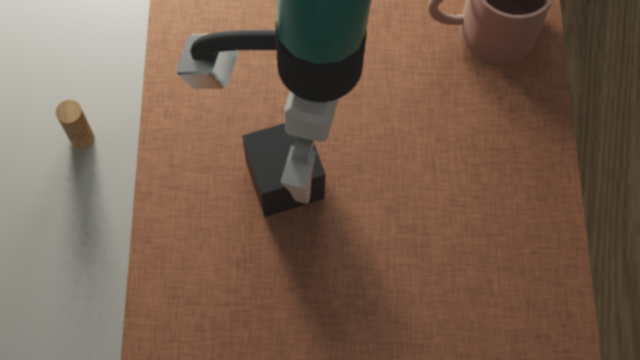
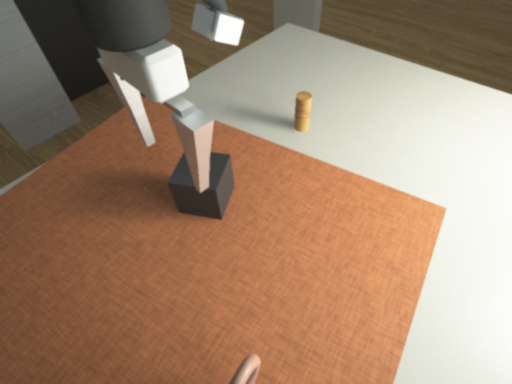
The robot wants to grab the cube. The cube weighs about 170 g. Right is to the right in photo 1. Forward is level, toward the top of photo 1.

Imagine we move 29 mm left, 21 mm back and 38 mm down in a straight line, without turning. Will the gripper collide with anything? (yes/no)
yes
